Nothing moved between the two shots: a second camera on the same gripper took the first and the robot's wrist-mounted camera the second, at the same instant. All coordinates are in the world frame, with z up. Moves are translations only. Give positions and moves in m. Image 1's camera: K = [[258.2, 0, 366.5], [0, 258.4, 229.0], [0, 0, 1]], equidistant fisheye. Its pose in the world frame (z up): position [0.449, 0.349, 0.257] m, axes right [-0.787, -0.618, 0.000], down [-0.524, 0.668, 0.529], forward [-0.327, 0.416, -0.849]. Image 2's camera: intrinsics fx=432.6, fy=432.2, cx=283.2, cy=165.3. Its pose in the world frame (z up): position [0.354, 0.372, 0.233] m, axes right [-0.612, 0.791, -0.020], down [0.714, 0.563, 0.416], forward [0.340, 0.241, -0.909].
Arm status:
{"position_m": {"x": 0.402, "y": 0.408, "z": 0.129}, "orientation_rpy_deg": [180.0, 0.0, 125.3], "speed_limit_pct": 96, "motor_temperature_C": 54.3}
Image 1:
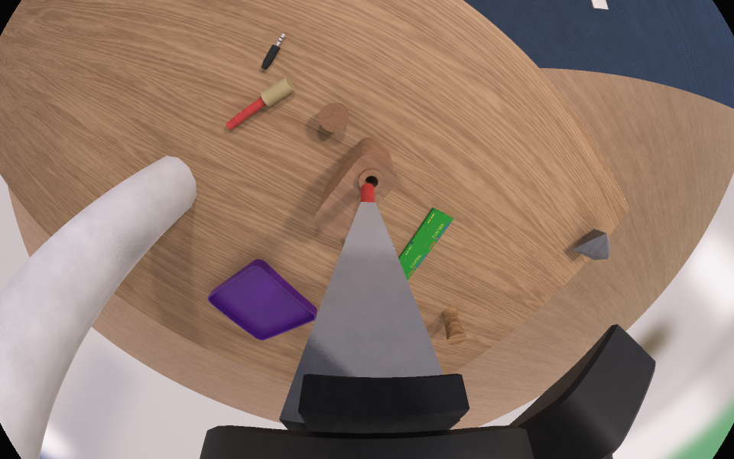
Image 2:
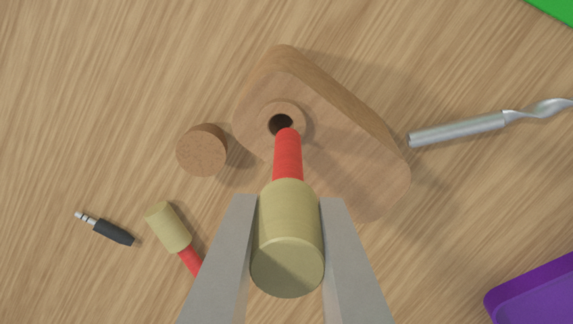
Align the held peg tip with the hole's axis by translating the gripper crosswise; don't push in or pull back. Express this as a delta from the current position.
{"x": -0.001, "y": -0.004, "z": 0.000}
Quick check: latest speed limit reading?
96%
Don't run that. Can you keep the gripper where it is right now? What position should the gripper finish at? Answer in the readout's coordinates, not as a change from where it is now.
{"x": 0.402, "y": 0.408, "z": 0.129}
